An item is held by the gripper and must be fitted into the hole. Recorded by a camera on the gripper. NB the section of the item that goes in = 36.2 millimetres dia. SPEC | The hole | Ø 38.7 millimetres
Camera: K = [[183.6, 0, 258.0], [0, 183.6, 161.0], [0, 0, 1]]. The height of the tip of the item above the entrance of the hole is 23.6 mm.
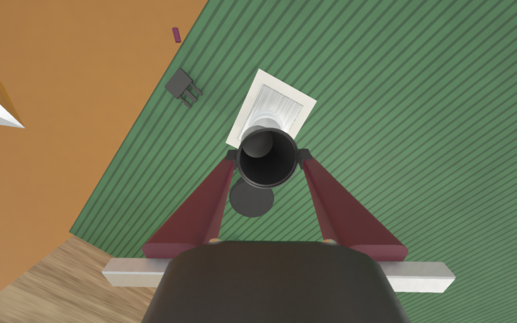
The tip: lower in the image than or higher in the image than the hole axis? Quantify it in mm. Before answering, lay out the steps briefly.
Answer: Tip at (257, 142), hole at (265, 134)
Gap along the axis ≈ 23.6 mm
Pushed straight in, it lands at (258, 136)
Its miss has a component of 2.7 px down in the image
Scale that way ≈ 0.81 px/mm
Offset = 2.7 / 0.81 = 3.3 mm
Answer: lower, 3.3 mm
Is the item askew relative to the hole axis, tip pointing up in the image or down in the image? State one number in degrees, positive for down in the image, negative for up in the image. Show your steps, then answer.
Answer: Tip at (257, 142)
50 mm back along its center line: (265, 154)
If it were straight, that would be at (254, 158)
The difference has a component of 4.0 px up in the image
At about 1.12 px/mm, that's 4.0 / 1.12 = 3.6 mm
Its tail end leans asin(3.6 / 50) = 4° that way, so its tip points down in the image
Answer: 4
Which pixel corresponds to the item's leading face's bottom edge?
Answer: (257, 158)
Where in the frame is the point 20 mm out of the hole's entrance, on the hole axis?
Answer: (265, 138)
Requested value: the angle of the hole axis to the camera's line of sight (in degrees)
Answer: 14 deg
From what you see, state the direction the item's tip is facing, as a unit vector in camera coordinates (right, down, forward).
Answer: [-0.14, -0.30, 0.94]
